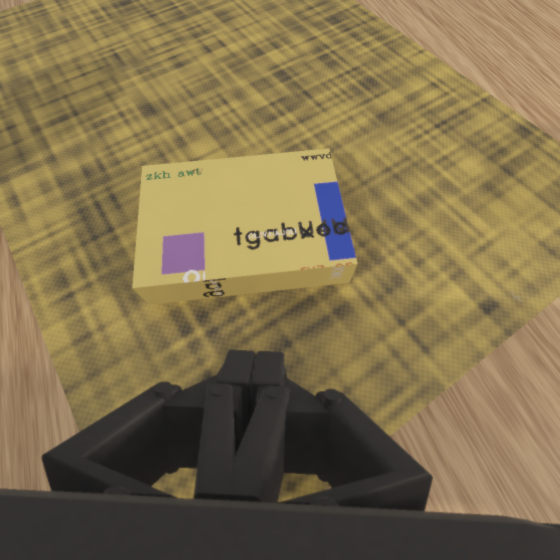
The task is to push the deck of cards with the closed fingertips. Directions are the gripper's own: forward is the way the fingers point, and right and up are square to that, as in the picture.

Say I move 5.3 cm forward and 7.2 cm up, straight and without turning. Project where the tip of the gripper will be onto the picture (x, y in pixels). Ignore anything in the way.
(270, 155)

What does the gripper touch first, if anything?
The deck of cards
